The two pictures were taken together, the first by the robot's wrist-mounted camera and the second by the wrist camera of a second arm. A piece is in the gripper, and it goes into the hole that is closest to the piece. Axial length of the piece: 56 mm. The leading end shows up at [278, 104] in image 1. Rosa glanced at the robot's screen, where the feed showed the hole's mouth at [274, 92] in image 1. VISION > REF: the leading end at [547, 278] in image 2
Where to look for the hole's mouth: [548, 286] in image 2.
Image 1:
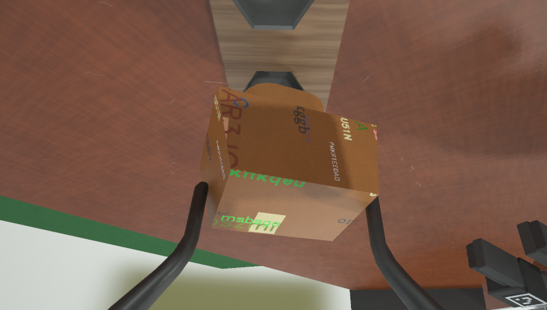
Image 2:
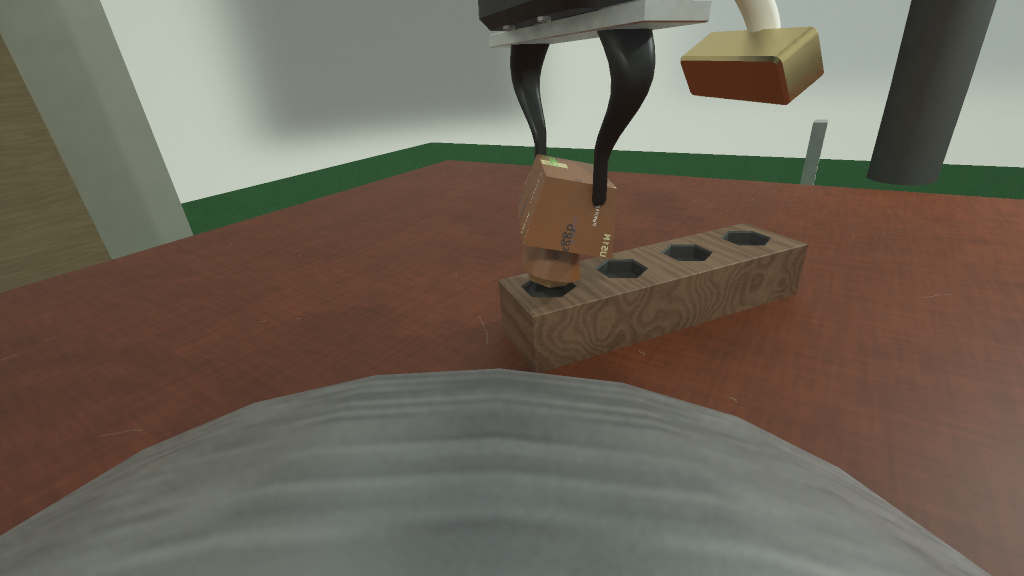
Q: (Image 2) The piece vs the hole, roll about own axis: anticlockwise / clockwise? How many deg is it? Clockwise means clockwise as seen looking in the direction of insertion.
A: clockwise, 20°
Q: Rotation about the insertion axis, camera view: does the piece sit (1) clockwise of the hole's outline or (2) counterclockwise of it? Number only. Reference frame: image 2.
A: 1
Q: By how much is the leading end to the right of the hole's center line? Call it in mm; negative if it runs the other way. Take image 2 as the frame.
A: -0.6
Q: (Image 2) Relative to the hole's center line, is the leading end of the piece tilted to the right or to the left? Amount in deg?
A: left, 14°
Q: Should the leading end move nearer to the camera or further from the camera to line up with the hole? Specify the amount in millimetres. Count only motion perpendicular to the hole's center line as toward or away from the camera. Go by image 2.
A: further, 2.7 mm
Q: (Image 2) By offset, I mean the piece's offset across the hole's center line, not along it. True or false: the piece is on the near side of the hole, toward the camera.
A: True
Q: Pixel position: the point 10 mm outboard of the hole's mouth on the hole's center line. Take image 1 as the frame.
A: [273, 109]
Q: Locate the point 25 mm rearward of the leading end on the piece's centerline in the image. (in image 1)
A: [283, 143]
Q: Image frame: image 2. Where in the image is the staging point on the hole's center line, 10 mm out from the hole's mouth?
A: [547, 268]
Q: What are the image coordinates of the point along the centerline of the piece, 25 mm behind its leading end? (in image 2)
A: [558, 233]
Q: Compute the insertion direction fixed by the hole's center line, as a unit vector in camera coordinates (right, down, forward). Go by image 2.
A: [0.07, 0.89, 0.44]
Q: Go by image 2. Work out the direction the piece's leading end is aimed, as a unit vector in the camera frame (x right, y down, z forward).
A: [-0.18, 0.87, 0.45]
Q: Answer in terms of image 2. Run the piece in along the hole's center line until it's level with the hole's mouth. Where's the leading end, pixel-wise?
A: [547, 288]
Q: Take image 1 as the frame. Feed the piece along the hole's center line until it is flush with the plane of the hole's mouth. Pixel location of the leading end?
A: [279, 95]
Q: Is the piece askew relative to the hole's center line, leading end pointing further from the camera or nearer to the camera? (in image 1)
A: further
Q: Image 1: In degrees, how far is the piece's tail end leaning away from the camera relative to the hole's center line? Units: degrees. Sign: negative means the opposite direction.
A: -13
